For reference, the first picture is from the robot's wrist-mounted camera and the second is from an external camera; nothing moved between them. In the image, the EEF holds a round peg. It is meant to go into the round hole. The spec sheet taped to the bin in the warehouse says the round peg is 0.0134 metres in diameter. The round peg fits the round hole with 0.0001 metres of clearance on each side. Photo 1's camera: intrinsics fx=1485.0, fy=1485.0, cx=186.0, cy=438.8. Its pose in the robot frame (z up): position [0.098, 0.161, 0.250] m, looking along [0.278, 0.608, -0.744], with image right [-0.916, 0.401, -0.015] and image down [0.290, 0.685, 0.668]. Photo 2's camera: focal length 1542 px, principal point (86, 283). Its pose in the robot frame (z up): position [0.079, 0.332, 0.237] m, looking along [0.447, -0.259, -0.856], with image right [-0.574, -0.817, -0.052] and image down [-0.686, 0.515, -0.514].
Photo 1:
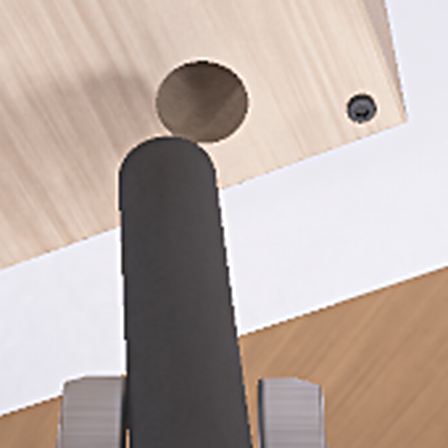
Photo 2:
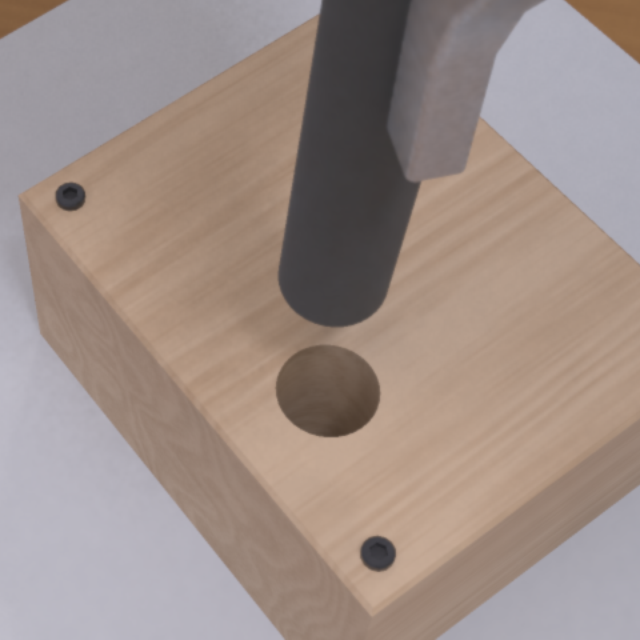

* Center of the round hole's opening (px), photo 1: (202, 103)
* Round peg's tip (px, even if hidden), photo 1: (166, 173)
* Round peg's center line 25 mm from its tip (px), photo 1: (176, 280)
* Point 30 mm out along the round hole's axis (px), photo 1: (200, 217)
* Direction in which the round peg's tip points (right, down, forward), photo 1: [-0.06, -0.67, 0.74]
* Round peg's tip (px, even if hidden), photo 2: (332, 283)
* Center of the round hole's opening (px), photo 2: (327, 390)
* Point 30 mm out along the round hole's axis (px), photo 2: (349, 271)
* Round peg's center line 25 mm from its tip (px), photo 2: (356, 178)
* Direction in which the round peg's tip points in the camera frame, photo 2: [0.04, 0.45, 0.89]
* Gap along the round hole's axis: 19.7 mm
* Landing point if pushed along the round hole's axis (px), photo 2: (319, 359)
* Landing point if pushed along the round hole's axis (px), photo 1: (170, 101)
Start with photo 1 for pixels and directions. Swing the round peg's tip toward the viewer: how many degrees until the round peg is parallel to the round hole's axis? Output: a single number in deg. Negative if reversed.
+0.2
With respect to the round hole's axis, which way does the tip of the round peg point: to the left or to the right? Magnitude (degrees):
4.1 degrees left
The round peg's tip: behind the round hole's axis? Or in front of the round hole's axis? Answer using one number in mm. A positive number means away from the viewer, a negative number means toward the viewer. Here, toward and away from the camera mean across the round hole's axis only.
-0.1
